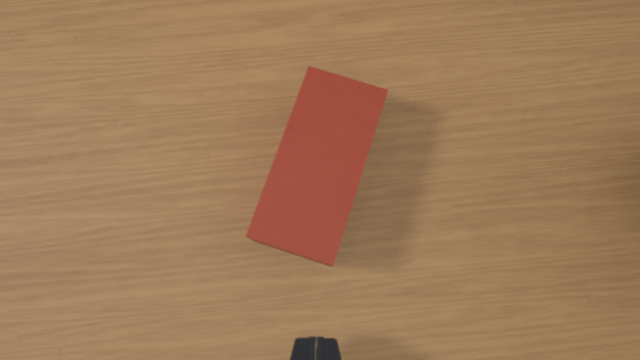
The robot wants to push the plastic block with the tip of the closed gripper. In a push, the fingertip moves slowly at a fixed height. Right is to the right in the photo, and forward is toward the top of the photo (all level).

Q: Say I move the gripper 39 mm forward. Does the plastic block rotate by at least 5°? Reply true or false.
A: false
